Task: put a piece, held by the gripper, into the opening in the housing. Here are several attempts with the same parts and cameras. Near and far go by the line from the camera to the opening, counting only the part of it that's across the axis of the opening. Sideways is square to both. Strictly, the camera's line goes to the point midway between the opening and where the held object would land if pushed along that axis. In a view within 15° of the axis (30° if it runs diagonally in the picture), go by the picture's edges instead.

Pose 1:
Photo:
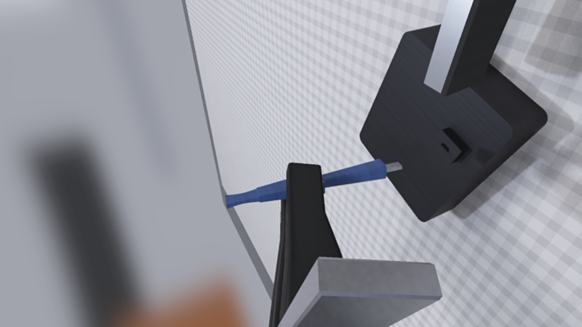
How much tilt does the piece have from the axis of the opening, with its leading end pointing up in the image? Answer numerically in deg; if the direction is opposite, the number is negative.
-8
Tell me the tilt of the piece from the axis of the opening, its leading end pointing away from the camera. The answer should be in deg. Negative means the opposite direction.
-8

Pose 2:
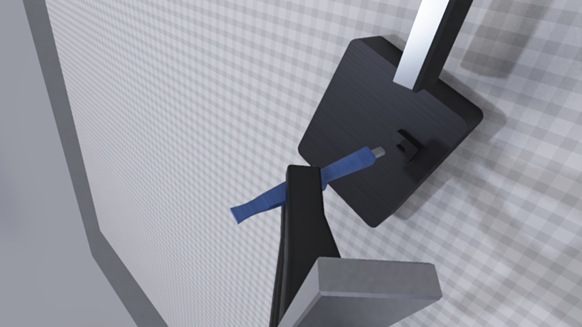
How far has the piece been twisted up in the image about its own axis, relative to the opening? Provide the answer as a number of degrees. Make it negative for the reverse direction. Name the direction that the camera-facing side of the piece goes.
0
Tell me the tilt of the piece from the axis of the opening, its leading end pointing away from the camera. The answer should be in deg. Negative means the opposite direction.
-16

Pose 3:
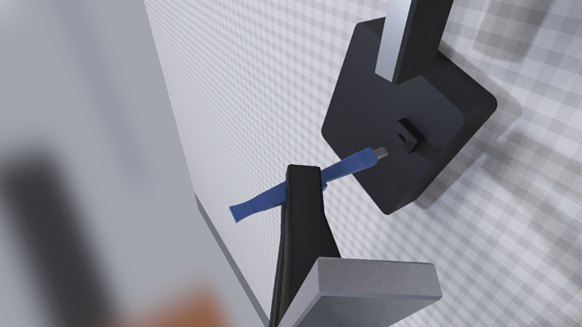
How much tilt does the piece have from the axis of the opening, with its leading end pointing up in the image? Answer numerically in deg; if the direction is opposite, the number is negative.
-1
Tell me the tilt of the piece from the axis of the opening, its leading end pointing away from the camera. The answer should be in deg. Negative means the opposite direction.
-2

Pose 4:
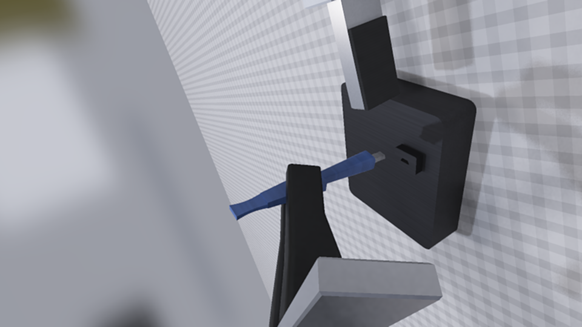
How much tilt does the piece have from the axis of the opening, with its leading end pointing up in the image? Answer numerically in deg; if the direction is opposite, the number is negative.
-5
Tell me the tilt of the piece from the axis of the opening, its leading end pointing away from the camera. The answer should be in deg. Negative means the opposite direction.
6

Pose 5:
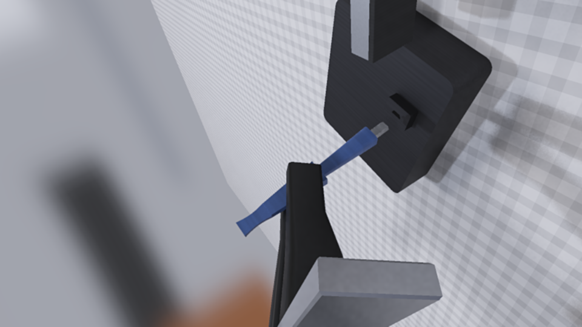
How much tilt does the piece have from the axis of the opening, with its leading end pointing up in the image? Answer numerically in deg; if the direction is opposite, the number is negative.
6
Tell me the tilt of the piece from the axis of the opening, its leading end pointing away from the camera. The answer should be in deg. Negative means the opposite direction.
-7

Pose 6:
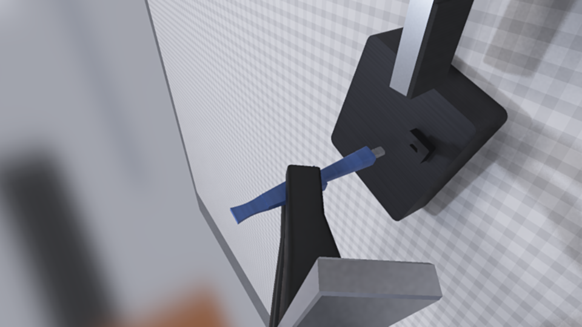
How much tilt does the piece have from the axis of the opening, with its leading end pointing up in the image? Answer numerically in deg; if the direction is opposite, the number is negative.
0
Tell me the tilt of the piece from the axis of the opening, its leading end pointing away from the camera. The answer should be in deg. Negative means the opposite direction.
0

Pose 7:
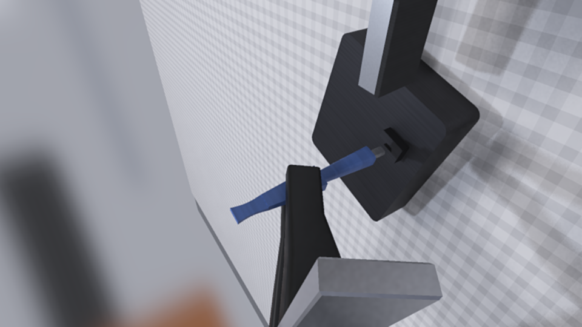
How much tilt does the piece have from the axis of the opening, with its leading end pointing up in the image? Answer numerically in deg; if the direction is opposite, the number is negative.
0
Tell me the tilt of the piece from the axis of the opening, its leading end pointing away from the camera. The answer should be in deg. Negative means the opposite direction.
0

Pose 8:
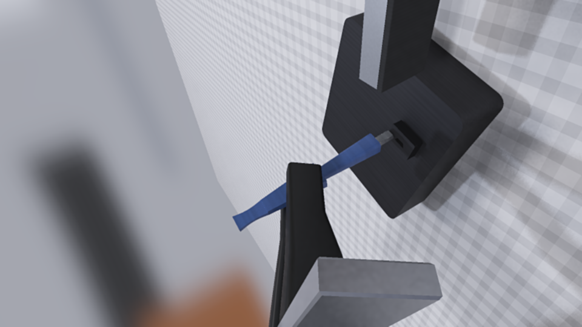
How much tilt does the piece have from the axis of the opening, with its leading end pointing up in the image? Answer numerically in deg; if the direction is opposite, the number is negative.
4
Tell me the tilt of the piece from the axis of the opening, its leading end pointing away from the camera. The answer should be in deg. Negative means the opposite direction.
-9
